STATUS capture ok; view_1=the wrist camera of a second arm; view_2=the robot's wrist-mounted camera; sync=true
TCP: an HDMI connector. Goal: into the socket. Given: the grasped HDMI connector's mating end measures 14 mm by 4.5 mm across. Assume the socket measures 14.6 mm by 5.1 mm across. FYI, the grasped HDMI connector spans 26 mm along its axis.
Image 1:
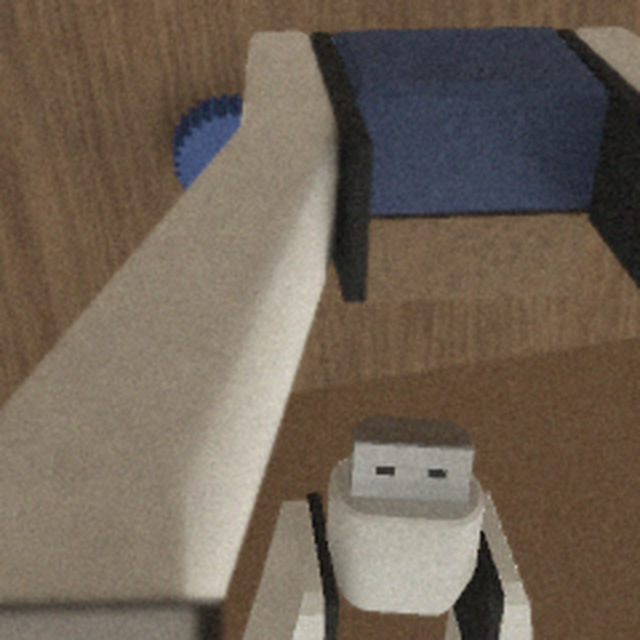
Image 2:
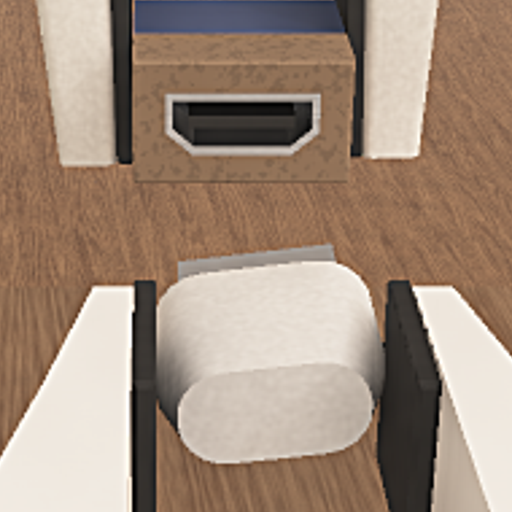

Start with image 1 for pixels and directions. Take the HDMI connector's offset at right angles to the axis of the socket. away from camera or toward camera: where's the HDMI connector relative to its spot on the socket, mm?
away from camera, 4.1 mm
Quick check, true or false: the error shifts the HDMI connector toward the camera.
False
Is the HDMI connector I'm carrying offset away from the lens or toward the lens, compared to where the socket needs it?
It's offset away from the lens.
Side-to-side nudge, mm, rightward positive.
1.2 mm
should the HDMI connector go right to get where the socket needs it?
yes
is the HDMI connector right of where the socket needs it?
no
